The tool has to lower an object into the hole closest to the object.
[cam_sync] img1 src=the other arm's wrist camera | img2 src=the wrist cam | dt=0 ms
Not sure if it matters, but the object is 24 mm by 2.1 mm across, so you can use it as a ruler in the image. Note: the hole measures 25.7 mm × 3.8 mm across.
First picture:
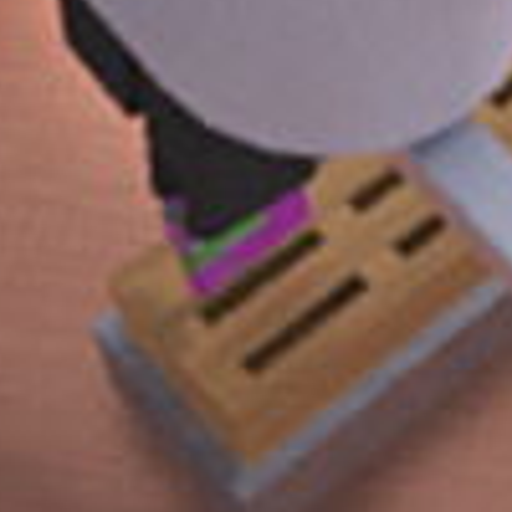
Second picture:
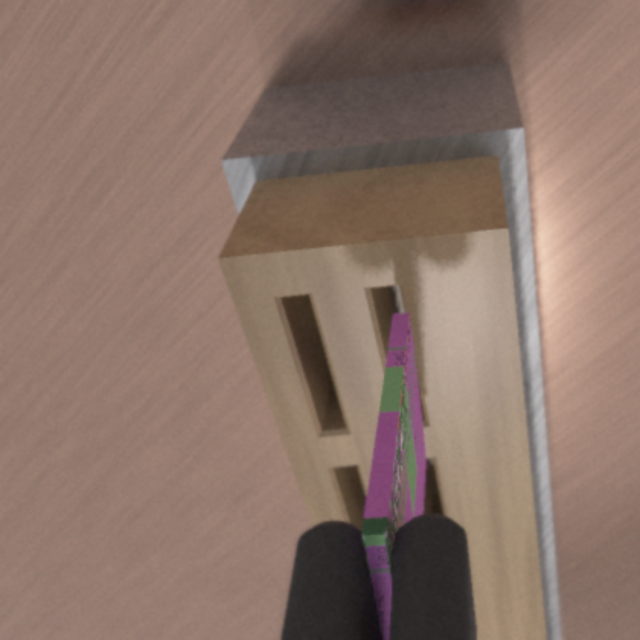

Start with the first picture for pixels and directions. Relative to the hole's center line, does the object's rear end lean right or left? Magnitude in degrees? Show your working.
Leading end at (252, 255)
10 mm back along its center line: (244, 230)
If it were straight, that would be at (248, 227)
The difference has a component of 4.5 px left
At about 6.1 px/mm, that's 4.5 / 6.1 = 0.7 mm
Its rear end leans asin(0.7 / 10) = 4° that way, so its leading end points right
=> left, 4 degrees
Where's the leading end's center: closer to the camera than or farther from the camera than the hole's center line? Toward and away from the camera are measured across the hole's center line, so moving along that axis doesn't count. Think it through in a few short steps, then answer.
The first picture: leading end at (252, 255), hole at (260, 275)
The second picture: leading end at (410, 386), hole at (399, 361)
Let g be the gap along the axis, d the offset away from the first picture's camera, and s the offset to the right in the first picture
s ≈ -1.0 mm
In the first picture it looks 3.6 mm out along the axis: 0.46 g + 0.89 d = 3.6
In the second picture it looks 3.1 mm out along the axis: 0.7 g + 0.25 d + 0.67 s = 3.1
Solving: g = 4.8 mm, d = 1.5 mm
=> farther
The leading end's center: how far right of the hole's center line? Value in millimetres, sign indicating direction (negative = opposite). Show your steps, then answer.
Leading end at (252, 255), hole at (260, 275)
Gap along the axis ≈ 4.9 mm
Pushed straight in, it lands at (254, 268)
Its miss has a component of 5.9 px left
Scale that way ≈ 5.82 px/mm
Offset = 5.9 / 5.82 = 1.0 mm
=> -1.0
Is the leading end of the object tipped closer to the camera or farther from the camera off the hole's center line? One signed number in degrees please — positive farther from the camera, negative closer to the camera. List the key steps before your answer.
If it were straight, the object would be seen about 28° from end-on
It's seen about 25° from end-on
Its rear end leans 28 - 25 = 3° closer to the camera, so its leading end points farther from the camera
=> 3
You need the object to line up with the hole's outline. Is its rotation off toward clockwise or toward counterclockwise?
It's off toward clockwise.
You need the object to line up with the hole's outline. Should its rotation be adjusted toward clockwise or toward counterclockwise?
It should be adjusted toward counterclockwise.
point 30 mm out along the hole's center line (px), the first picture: (250, 188)
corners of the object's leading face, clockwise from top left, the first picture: (191, 292), (304, 210), (312, 218), (198, 301)
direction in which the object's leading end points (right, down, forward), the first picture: [0.04, 0.44, 0.90]
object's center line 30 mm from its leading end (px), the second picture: (391, 603)
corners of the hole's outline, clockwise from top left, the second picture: (369, 290), (398, 287), (425, 424), (400, 426)
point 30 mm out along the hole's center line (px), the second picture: (381, 571)
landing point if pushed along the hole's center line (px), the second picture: (412, 360)
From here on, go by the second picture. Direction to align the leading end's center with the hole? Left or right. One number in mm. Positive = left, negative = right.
1.8
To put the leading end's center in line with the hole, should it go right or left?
left
